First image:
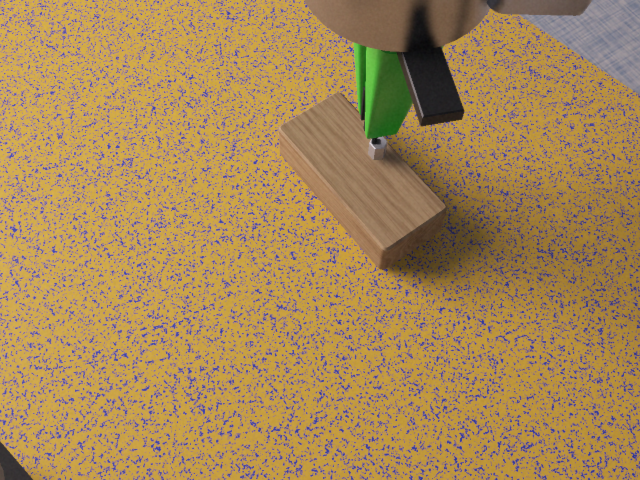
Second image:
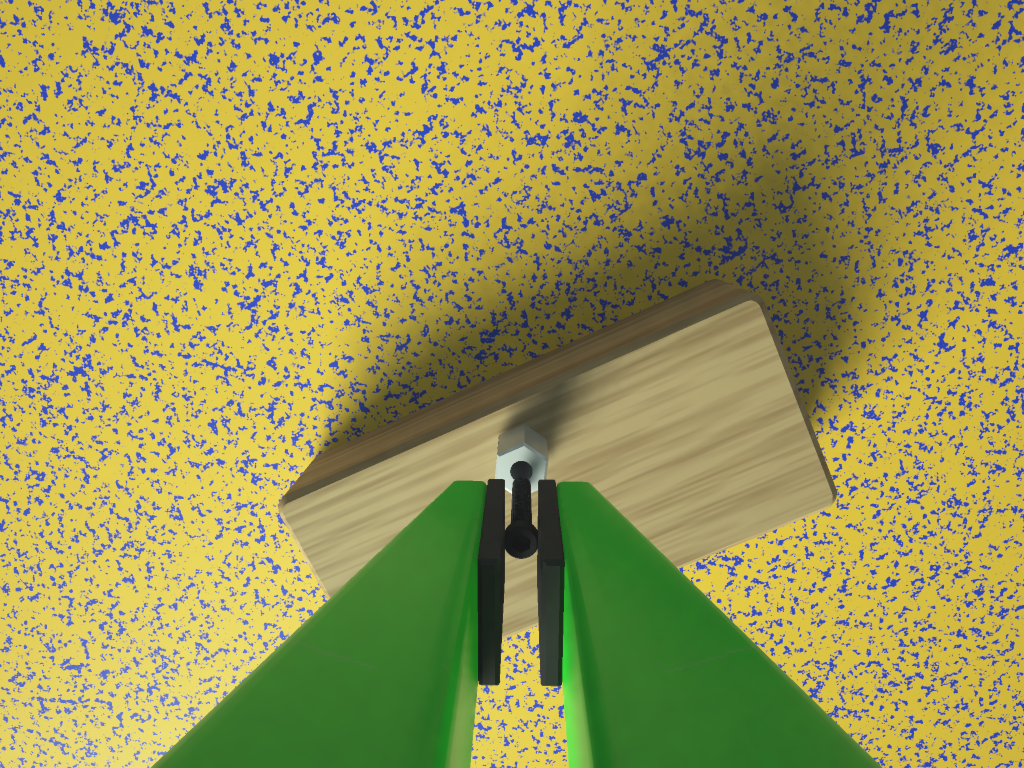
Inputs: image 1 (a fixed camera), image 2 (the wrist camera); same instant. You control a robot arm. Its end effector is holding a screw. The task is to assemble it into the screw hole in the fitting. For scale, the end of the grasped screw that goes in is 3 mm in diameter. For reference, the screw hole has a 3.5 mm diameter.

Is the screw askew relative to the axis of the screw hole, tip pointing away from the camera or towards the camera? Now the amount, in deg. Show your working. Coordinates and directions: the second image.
If it were straight, the screw would be seen about 21° from end-on
It's seen about 21° from end-on
Its back end leans 21 - 21 = 0°
Final answer: 0 deg
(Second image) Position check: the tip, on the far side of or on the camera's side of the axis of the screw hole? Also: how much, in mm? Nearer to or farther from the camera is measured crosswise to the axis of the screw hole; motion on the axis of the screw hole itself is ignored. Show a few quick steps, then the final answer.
The second image: tip at (521, 485), screw hole at (521, 471)
The first image: tip at (374, 142), screw hole at (378, 141)
Let g be the gap along the axis, d the offset away from the second image's camera, and s the offset to the right in the second image
s ≈ 0.0 mm
In the second image it looks 2.1 mm out along the axis: 0.35 g + 0.94 d = 2.1
In the first image it looks -0.6 mm out along the axis: 0.57 g - 0.29 d - 0.77 s = -0.6
Solving: g = 0.1 mm, d = 2.2 mm
Final answer: far side, 2.2 mm
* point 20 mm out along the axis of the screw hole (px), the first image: (381, 117)
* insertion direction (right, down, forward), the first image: [-0.01, 0.46, 0.89]
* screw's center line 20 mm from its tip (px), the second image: (521, 541)
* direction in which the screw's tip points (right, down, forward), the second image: [0.02, -0.23, 0.97]
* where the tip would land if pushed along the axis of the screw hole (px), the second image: (521, 484)
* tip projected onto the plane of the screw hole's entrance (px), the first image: (374, 142)
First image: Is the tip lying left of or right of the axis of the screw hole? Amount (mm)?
left, 2.1 mm
